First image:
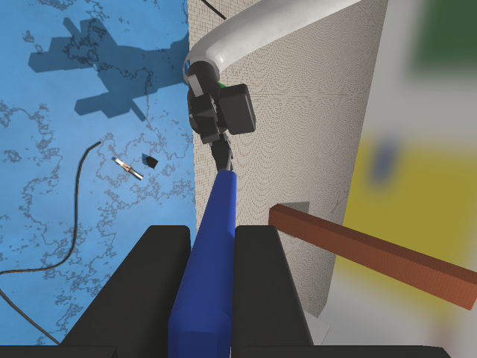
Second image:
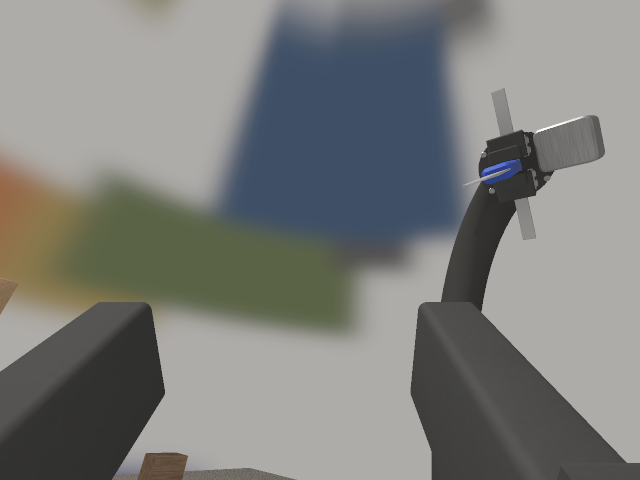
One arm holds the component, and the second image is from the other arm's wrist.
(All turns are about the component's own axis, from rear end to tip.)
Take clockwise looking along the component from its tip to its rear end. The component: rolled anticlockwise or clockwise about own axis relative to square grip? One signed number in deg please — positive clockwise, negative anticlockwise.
-4.9
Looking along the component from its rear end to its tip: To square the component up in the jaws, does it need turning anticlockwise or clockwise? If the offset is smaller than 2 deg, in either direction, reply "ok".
anticlockwise
